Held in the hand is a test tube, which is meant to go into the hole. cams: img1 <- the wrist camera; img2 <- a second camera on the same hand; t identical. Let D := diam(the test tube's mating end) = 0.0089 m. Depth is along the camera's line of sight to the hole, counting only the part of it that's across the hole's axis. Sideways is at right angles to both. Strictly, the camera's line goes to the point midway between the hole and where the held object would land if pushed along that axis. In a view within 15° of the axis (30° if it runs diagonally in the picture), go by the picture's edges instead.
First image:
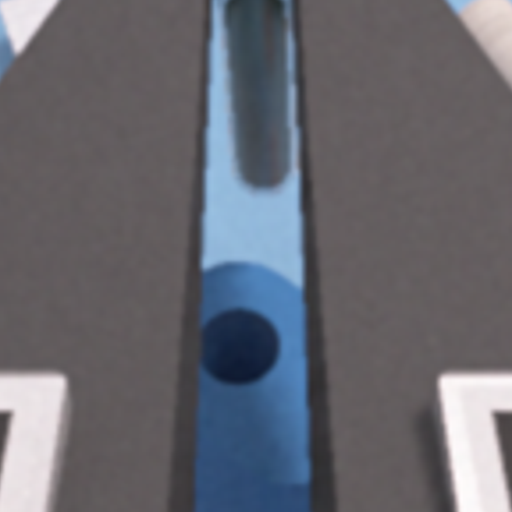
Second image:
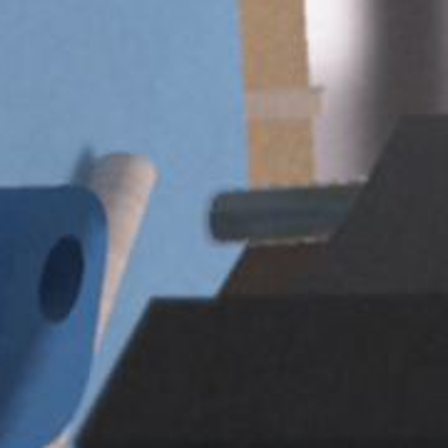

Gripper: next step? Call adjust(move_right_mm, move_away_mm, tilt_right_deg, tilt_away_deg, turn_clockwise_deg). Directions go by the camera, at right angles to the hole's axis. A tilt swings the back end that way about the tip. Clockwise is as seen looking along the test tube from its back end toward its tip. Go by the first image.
adjust(-4.1, -17.0, 2, -1, 0)

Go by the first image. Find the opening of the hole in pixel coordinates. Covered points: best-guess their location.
(238, 345)

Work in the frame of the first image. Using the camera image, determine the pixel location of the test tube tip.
(264, 173)

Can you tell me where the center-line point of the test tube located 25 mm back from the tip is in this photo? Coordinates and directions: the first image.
(256, 38)

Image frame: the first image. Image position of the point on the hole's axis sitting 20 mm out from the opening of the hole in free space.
(234, 253)

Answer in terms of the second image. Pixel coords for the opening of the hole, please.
(62, 278)

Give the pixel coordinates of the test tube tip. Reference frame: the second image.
(211, 217)

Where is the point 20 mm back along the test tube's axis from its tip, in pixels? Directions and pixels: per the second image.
(338, 209)

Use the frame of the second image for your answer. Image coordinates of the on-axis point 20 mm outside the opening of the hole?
(213, 274)

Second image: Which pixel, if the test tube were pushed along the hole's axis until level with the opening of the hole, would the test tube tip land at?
(123, 220)

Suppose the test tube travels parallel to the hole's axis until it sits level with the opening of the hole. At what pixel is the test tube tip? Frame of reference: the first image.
(265, 235)
